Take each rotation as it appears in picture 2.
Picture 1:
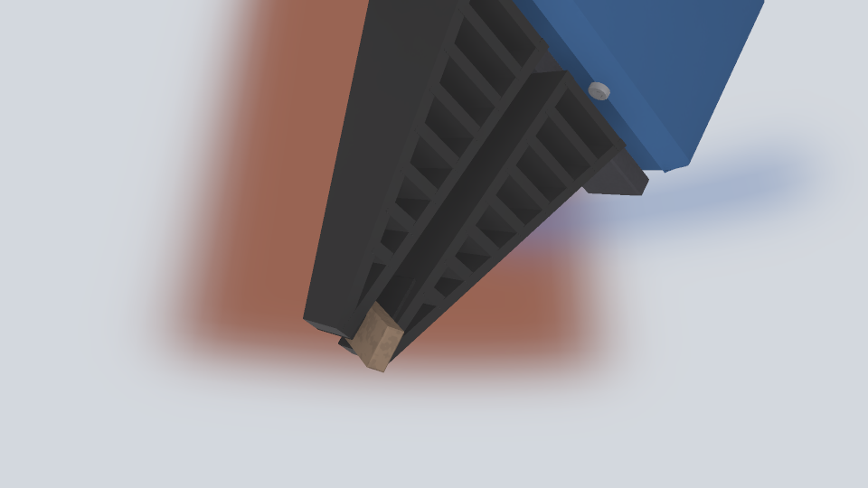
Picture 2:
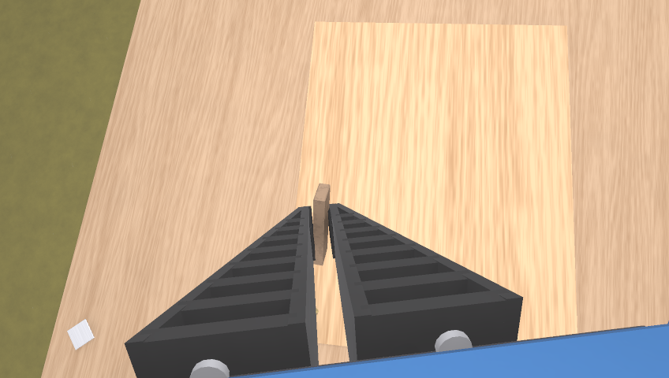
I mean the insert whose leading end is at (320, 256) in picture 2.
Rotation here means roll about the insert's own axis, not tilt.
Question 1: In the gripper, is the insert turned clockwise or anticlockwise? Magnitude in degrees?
16° clockwise
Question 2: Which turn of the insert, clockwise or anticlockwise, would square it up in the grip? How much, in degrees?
16° anticlockwise
